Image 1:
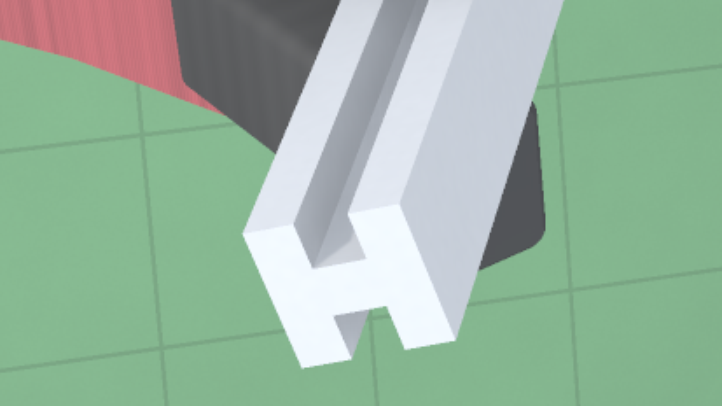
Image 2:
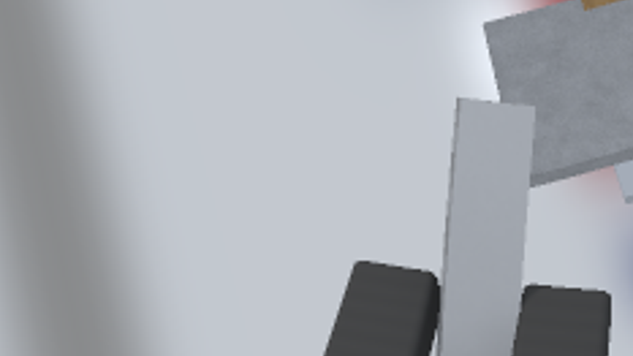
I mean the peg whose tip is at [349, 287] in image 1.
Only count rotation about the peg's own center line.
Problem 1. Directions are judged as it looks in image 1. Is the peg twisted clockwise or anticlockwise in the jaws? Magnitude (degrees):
Anticlockwise, 14.7°
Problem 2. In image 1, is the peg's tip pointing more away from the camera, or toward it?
Toward
